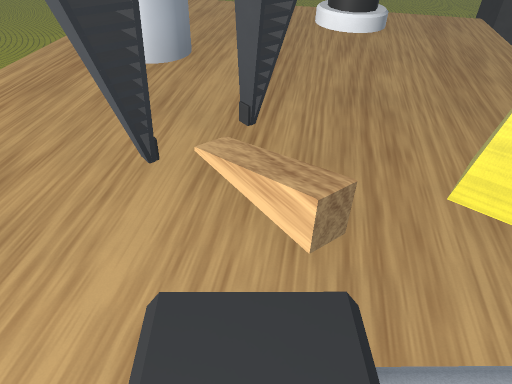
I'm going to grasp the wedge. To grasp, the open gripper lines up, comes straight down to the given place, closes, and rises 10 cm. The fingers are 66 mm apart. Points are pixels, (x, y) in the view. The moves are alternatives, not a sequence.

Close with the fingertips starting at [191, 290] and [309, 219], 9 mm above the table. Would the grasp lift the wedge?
No

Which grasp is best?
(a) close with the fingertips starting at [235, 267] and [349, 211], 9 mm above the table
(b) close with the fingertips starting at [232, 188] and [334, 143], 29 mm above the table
(a)

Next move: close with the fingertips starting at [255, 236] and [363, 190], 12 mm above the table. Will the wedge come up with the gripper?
Yes

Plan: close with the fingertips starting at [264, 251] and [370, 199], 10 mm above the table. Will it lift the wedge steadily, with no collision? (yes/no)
yes

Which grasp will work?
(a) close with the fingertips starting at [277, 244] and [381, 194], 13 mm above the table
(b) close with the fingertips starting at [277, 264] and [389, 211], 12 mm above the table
(a)

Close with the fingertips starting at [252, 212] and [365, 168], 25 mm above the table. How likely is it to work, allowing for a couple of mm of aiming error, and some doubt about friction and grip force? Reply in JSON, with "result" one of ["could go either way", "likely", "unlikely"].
{"result": "likely"}

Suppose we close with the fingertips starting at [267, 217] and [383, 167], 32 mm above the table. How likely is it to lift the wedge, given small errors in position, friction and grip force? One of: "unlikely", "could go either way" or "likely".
could go either way

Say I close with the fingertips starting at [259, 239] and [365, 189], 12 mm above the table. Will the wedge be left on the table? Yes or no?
No
